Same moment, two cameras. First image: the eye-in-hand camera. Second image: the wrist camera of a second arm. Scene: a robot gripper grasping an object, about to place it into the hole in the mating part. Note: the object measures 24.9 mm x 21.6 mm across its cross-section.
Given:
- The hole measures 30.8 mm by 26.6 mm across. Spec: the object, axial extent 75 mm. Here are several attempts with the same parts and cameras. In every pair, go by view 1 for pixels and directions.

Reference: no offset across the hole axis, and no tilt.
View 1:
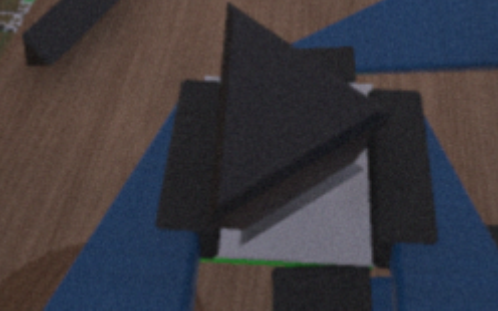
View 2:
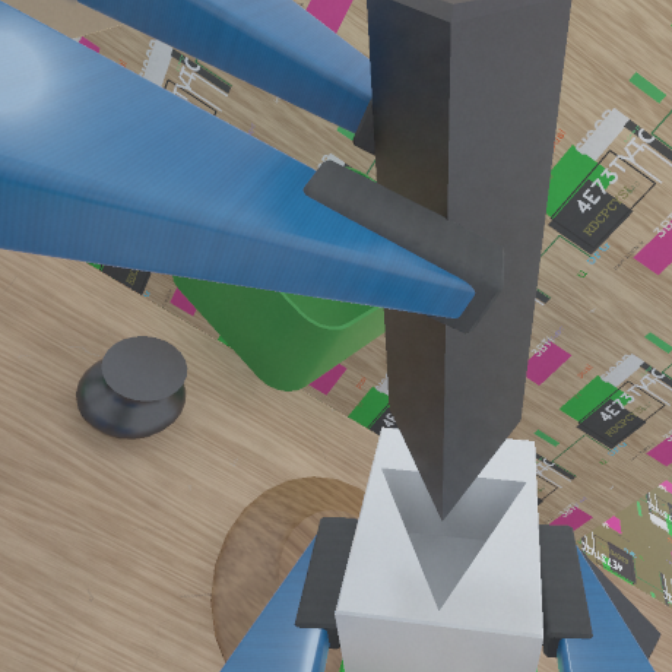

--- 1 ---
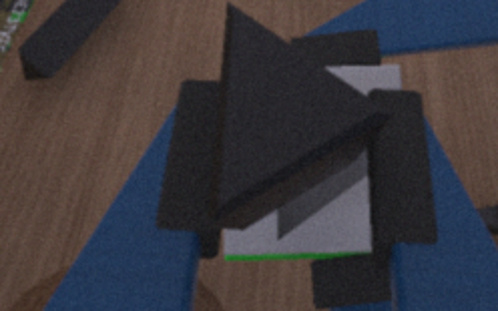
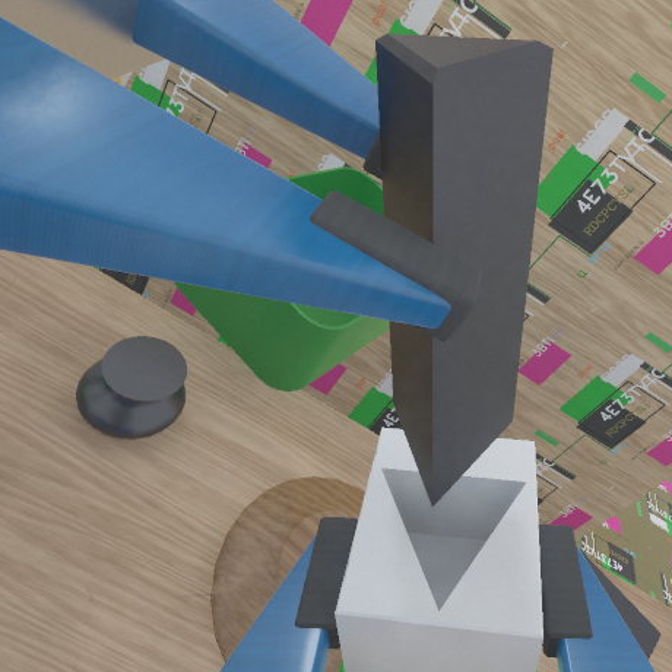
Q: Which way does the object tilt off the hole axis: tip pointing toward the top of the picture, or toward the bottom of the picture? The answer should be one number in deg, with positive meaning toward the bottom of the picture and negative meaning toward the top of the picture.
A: 0.0
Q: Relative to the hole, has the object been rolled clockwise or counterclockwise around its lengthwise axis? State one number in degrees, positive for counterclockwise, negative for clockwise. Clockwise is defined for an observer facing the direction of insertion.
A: -3.9
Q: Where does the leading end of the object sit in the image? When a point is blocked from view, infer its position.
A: (283, 158)
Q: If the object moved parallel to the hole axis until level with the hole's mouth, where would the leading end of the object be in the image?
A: (284, 162)

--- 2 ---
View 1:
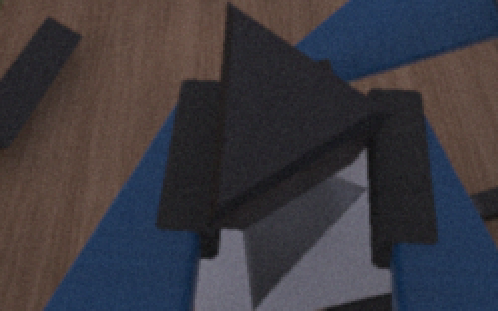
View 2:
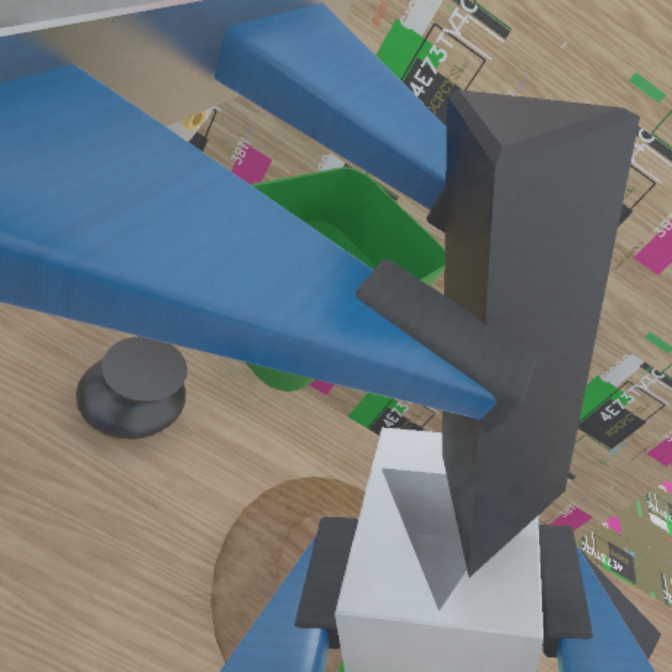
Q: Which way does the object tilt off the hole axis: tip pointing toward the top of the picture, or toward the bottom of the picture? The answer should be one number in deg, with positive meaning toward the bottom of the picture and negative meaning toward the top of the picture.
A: 0.0
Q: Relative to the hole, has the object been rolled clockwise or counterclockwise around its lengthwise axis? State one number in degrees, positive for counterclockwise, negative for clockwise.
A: -13.5
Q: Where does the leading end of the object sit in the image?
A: (283, 158)
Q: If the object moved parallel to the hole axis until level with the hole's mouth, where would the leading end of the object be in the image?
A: (284, 160)
